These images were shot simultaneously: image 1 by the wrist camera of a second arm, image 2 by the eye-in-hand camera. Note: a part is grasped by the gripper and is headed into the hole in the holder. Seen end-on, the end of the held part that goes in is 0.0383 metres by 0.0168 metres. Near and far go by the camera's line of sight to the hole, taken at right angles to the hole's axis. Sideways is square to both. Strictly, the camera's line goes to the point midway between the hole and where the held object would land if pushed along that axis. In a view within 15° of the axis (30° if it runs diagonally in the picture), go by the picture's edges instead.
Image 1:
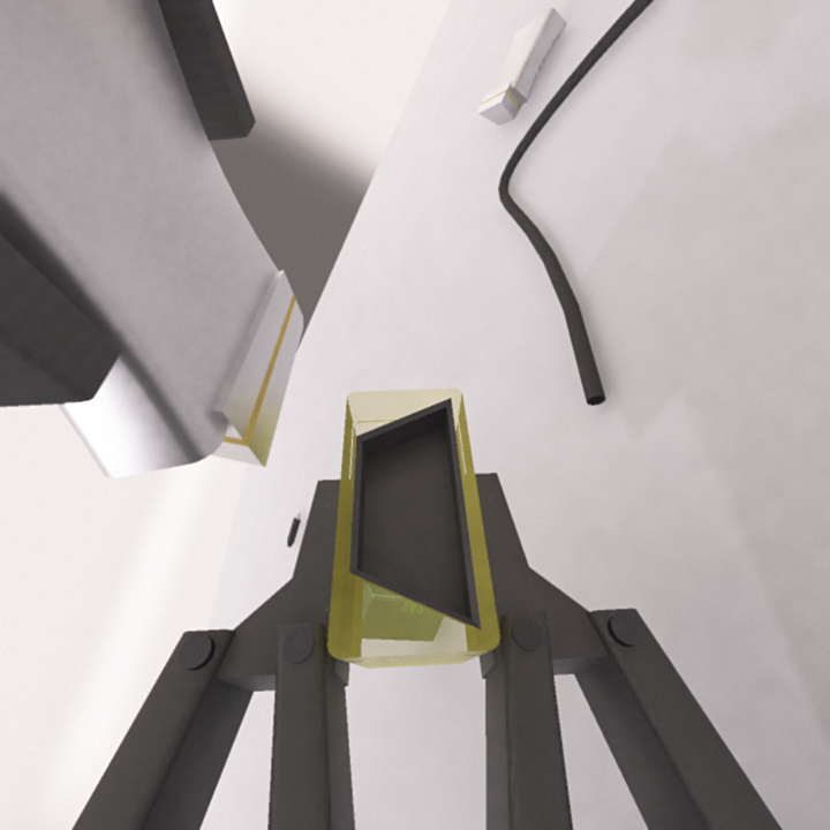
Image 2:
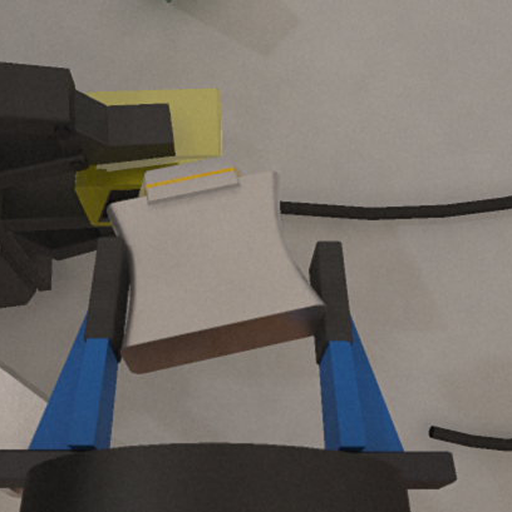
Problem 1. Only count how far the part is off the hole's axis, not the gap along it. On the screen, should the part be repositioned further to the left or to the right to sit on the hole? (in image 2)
It should be repositioned further to the left.
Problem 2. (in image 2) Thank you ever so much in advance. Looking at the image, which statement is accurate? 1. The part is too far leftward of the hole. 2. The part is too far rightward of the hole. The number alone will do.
2
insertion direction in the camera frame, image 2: [-0.03, -0.90, 0.43]
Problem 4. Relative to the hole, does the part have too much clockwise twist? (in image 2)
No.
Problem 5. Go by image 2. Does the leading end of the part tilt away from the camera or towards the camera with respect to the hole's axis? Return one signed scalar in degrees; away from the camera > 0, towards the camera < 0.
10
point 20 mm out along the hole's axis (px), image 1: (406, 431)
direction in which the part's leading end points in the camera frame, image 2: [-0.21, -0.80, 0.56]
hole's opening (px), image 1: (408, 494)
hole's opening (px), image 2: (153, 205)
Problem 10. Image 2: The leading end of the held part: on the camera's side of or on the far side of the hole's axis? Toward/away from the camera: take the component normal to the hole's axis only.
camera's side
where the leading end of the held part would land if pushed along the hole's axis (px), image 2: (191, 151)
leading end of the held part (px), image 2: (191, 183)
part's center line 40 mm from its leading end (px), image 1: (44, 81)
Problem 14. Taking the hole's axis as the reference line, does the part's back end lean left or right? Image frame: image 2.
right
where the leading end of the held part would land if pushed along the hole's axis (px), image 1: (265, 428)
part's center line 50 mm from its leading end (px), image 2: (226, 336)
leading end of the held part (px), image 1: (243, 390)
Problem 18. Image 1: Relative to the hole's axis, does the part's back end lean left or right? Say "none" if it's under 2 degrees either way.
left
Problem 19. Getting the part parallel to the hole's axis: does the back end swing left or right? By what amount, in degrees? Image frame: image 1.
right, 5 degrees
